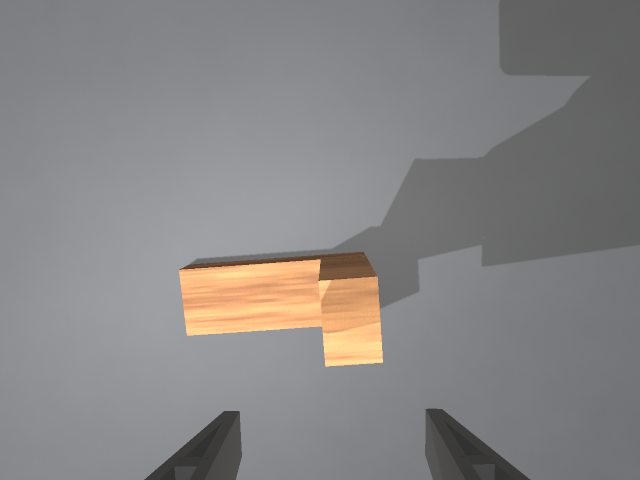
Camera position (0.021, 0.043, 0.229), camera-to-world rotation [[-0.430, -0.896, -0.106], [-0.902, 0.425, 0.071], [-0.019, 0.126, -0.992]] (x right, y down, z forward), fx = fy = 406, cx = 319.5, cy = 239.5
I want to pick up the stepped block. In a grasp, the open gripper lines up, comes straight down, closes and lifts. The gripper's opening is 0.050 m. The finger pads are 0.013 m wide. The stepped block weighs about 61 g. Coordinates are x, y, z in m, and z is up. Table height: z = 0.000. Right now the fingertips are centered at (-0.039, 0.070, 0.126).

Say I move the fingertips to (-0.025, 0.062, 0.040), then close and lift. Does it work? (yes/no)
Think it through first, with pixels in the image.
Open fingertips: (281, 293) and (386, 291)
Their height above the table: 0.040 m
Way in: clear.
The fingers overlap it by 0.026 m from their tips.
Width at the pads: 0.024 m
Once gripped, the pads press on it head-on.
Weight: about 61 g
Center of mass: (305, 297), 0.022 m horizontally from the middle of where it's gripped
The pads can hold that.
Answer: yes

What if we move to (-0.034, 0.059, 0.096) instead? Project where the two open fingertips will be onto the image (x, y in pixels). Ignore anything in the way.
(282, 356) and (429, 354)

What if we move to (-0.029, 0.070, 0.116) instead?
(231, 384) and (403, 382)

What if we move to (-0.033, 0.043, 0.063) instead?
(323, 304) and (443, 302)

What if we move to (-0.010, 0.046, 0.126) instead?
(271, 300) and (464, 297)

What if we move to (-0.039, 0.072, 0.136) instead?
(225, 461) and (428, 459)
